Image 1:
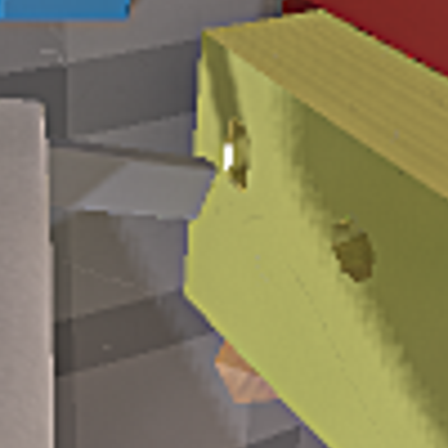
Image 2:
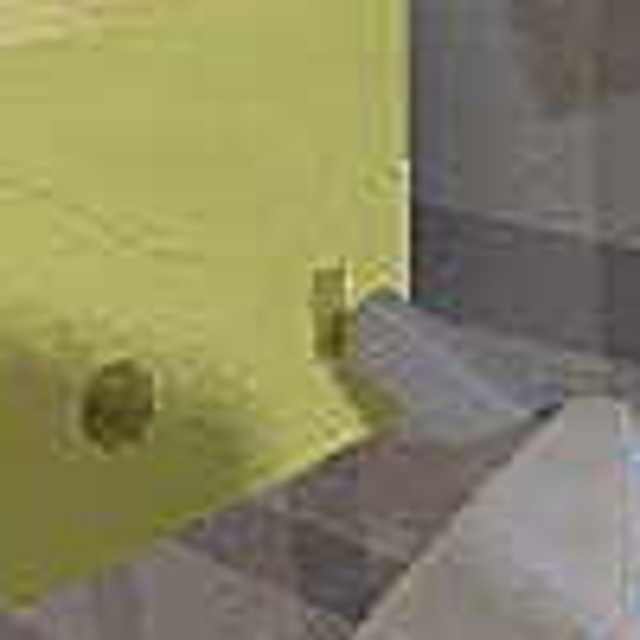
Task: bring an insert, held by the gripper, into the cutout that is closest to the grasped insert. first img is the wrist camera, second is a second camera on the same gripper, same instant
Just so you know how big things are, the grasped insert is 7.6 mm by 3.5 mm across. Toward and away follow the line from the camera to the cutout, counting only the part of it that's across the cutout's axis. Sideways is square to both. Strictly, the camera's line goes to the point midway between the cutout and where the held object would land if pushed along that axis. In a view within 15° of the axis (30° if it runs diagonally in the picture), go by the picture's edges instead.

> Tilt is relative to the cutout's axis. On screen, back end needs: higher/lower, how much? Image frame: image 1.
Lower, 15°
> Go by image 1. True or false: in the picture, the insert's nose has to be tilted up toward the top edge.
True
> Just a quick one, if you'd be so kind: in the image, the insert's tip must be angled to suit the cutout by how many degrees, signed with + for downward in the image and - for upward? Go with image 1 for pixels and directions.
-15°
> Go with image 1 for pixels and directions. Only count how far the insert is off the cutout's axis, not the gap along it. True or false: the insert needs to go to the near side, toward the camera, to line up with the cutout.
False
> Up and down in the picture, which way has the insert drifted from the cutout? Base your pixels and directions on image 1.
Down
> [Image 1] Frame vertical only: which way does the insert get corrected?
Toward the top
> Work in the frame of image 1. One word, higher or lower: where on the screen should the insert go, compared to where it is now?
higher
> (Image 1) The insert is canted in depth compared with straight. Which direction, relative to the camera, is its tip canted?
Away from the camera
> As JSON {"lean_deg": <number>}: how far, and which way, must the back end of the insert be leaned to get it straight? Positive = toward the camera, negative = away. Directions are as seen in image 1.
{"lean_deg": -12}
